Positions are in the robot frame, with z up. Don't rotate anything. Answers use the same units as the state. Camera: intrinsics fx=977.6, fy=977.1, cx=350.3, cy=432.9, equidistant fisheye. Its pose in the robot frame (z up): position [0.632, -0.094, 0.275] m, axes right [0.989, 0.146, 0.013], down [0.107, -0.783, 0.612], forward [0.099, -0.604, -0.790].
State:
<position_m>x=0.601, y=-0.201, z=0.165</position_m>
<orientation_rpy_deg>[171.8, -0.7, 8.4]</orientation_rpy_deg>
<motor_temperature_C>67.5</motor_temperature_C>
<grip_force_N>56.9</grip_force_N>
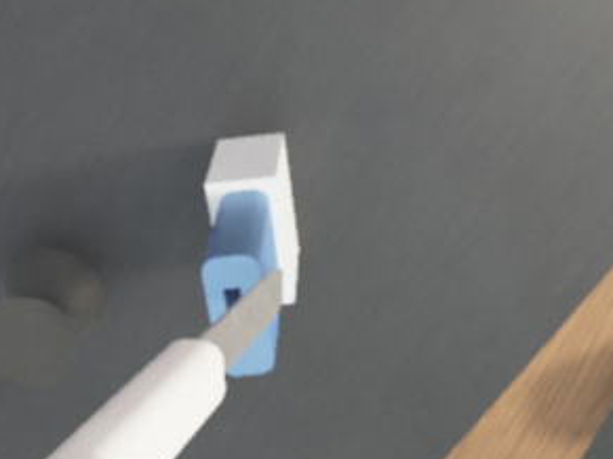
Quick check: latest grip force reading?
56.9 N
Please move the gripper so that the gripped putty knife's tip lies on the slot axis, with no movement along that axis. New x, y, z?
x=0.589, y=-0.213, z=0.165
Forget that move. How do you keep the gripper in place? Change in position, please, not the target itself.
x=0.000, y=0.000, z=0.000
